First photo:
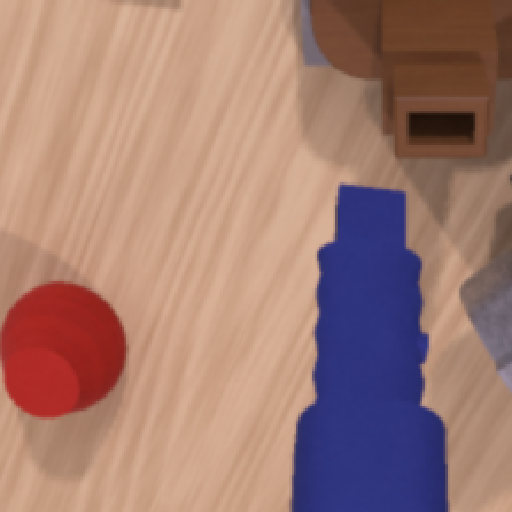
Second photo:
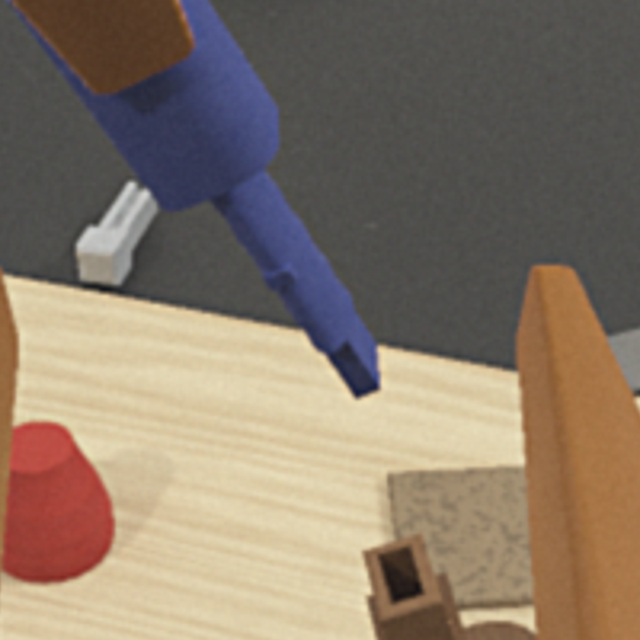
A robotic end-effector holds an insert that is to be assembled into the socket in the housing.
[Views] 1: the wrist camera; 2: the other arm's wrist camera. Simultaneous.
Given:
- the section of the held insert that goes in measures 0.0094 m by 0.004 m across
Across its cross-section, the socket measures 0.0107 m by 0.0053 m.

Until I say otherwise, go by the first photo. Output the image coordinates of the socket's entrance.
[441, 128]

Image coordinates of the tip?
[370, 198]

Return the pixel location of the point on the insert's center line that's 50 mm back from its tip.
[367, 499]

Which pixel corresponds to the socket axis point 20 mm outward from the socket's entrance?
[445, 191]

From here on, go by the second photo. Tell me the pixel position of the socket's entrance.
[400, 574]

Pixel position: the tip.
[367, 373]

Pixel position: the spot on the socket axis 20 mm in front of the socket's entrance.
[369, 481]

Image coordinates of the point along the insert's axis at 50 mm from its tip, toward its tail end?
[186, 110]

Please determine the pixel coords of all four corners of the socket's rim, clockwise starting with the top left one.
[376, 554], [410, 544], [425, 594], [390, 605]

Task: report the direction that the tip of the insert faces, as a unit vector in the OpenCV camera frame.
[0.47, 0.64, 0.61]

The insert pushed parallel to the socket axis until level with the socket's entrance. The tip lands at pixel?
[412, 516]

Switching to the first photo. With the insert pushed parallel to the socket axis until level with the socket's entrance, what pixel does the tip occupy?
[372, 102]

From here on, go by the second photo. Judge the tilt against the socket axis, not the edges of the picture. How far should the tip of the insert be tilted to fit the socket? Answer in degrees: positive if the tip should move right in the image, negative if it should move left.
-13.2°

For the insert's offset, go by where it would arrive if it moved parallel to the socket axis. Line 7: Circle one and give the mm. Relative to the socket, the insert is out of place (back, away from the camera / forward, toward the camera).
Back, away from the camera, 10.9 mm

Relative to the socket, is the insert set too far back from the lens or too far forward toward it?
Too far back from the lens, 10.9 mm.

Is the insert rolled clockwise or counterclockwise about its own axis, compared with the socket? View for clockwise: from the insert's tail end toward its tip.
Clockwise

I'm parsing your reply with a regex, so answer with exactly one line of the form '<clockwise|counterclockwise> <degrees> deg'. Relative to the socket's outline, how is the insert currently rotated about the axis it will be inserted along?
clockwise 8.5 deg

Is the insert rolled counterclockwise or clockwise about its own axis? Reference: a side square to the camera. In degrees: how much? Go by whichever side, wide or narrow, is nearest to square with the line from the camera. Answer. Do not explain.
Clockwise, 19.5 degrees
